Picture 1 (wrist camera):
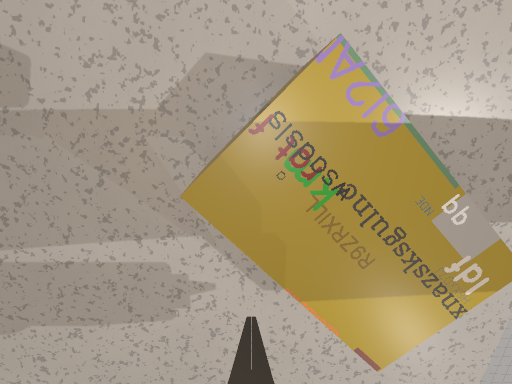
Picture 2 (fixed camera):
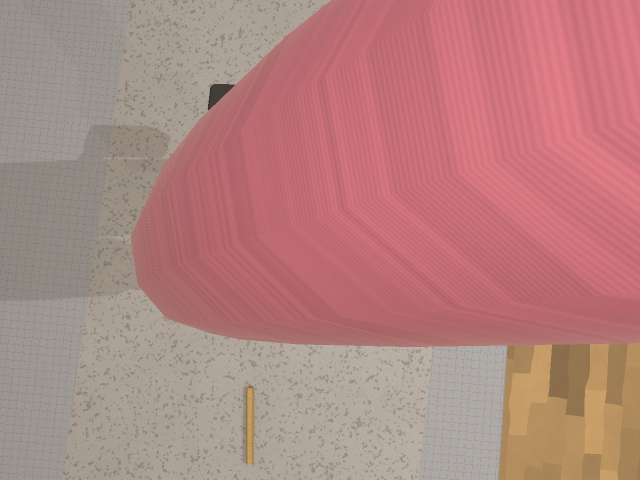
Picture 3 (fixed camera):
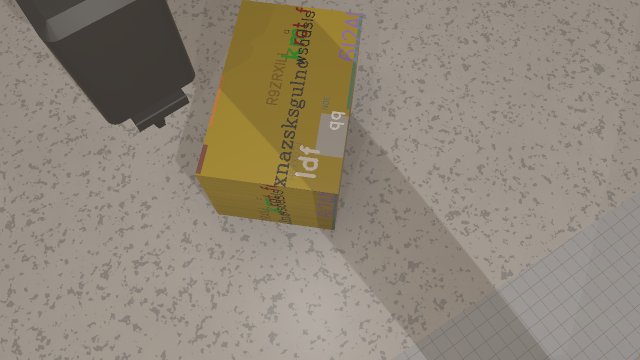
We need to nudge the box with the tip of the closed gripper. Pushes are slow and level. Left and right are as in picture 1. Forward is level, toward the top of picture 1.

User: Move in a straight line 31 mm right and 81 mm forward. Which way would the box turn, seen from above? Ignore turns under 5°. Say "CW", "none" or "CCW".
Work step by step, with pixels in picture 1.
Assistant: The push goes from (251, 319) to (317, 177).
In picture 1, it goes mostly up.
The center of mass is at (337, 207).
The push's line passes left of the center of mass.
Pushing up, left of the center of mass, turns it clockwise.
Answer: CW
